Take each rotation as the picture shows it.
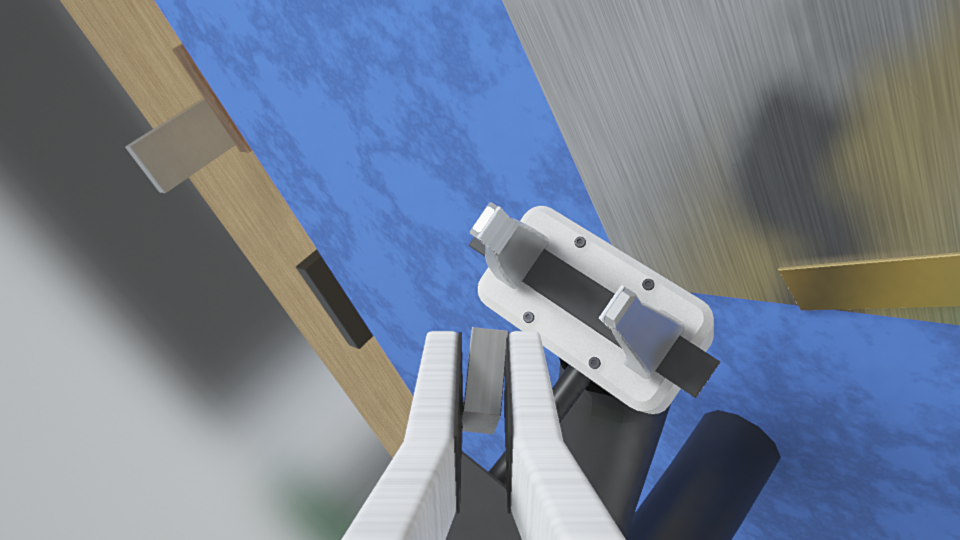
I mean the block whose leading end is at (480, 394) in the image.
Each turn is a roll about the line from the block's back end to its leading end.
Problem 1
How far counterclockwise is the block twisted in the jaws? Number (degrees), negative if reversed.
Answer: -5
